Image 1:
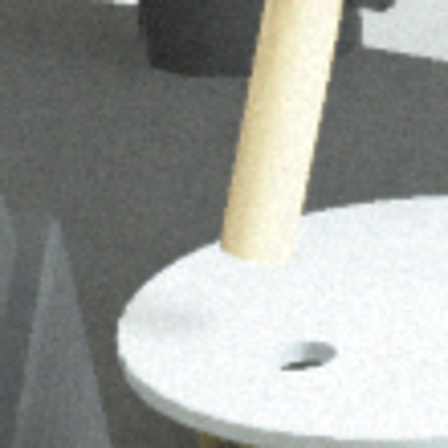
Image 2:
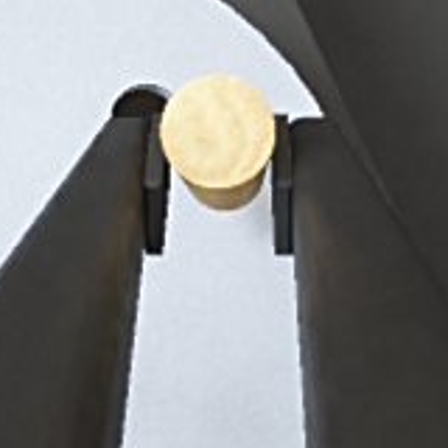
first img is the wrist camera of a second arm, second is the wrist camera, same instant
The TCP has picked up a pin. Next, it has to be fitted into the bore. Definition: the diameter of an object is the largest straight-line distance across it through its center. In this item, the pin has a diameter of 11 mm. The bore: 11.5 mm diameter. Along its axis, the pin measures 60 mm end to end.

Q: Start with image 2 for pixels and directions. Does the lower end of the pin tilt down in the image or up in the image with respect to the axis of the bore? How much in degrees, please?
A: Up, 9°
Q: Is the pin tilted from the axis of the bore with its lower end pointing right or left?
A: Right
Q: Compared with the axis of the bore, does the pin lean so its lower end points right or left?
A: Right
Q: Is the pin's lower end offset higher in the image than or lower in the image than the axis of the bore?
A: Lower
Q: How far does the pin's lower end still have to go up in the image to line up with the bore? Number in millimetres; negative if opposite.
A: 10
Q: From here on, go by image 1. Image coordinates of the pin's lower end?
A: x=255, y=254
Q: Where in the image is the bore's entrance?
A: x=301, y=355
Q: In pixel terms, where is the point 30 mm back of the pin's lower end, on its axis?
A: x=293, y=57
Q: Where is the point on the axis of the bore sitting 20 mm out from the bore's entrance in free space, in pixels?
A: x=286, y=228
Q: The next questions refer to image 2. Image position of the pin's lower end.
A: x=224, y=171
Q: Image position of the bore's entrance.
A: x=148, y=121
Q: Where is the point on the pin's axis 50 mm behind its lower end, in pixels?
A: x=219, y=139
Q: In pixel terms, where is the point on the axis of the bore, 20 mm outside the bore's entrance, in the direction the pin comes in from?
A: x=180, y=84
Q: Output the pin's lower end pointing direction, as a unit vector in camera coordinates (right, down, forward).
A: [0.01, 0.21, 0.98]
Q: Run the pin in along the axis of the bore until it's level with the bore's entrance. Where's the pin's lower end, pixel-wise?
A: x=202, y=190
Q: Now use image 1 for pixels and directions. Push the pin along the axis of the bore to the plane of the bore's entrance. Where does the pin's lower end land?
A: x=264, y=330
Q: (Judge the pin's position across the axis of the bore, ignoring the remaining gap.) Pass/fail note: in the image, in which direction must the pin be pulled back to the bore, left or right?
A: Right
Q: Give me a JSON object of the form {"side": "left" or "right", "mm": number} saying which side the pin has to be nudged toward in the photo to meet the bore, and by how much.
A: {"side": "right", "mm": 5}
